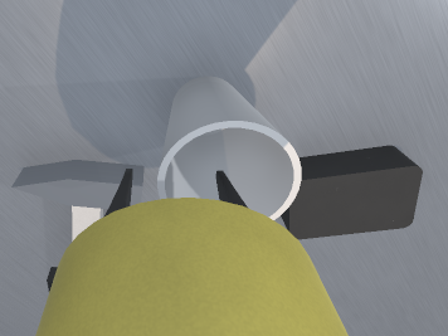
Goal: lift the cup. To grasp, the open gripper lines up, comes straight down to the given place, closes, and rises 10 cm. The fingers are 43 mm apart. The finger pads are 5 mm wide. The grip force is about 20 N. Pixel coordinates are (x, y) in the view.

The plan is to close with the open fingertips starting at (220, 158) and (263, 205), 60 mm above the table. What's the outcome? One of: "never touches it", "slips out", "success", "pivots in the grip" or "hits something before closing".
success
